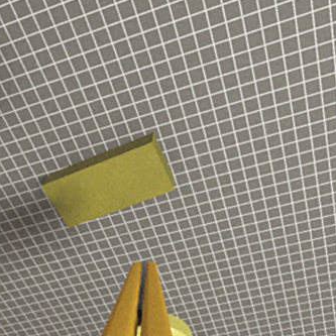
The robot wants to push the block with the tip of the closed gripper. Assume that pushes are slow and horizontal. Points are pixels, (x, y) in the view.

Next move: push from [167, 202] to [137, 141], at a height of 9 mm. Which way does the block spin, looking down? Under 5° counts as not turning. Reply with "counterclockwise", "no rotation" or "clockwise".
counterclockwise
